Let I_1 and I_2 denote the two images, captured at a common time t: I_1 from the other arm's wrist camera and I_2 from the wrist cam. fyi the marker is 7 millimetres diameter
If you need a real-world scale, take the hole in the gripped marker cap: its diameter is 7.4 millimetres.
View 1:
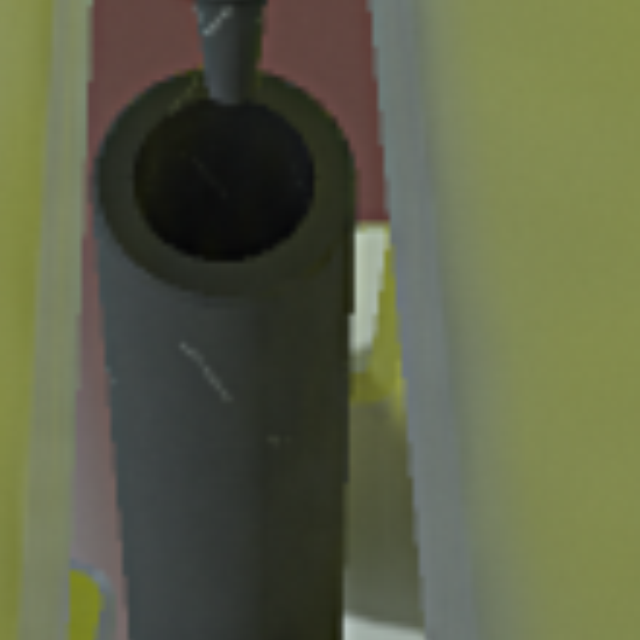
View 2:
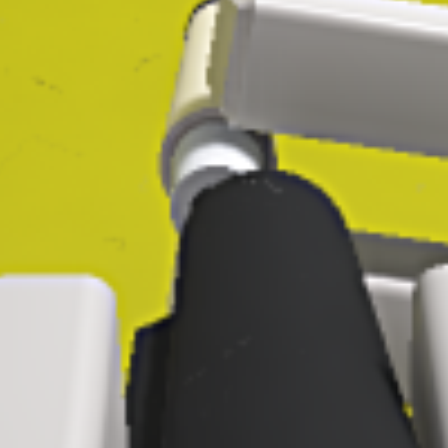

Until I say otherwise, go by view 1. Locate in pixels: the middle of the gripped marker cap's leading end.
[223, 177]
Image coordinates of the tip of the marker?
[232, 82]
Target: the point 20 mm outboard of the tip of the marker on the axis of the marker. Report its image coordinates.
[238, 334]
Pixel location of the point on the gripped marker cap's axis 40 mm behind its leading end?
[235, 625]
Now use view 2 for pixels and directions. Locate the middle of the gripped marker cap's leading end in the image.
[264, 253]
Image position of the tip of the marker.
[213, 244]
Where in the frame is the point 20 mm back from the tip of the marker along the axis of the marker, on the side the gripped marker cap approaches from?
[209, 333]
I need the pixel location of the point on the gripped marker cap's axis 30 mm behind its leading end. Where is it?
[282, 407]
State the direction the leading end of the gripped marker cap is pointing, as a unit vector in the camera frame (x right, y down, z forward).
[0.01, -0.14, 0.99]
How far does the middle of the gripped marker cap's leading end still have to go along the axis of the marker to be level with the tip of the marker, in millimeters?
1.8 mm
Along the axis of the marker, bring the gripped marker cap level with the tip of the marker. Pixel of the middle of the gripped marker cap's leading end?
[264, 246]
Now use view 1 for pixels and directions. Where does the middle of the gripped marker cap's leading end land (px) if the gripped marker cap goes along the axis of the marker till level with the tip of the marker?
[223, 152]
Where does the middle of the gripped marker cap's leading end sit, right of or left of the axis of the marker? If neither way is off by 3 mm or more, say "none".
none
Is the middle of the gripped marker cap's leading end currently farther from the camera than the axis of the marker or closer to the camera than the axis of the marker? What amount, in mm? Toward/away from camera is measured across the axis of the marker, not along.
closer, 3.2 mm
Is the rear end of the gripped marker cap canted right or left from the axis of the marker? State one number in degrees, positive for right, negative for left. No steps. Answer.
-0.1
